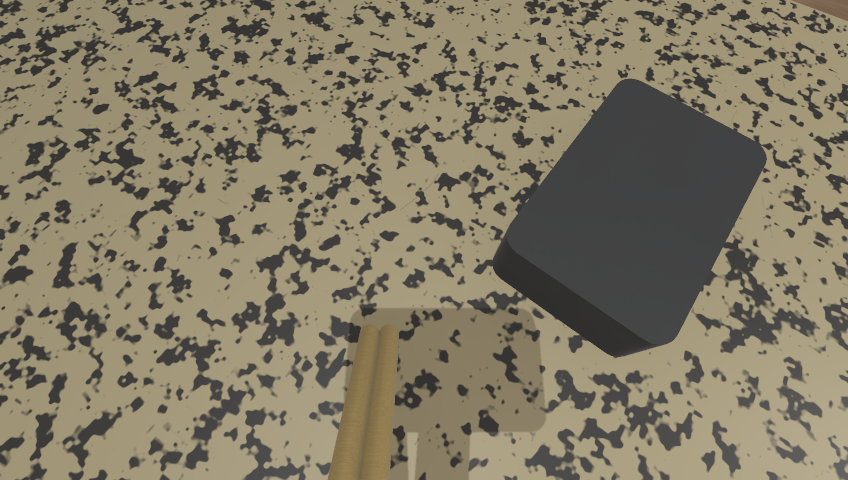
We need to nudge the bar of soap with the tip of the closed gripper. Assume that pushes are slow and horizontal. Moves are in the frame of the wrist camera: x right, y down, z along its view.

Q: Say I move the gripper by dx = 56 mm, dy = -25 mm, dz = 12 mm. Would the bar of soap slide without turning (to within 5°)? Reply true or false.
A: true
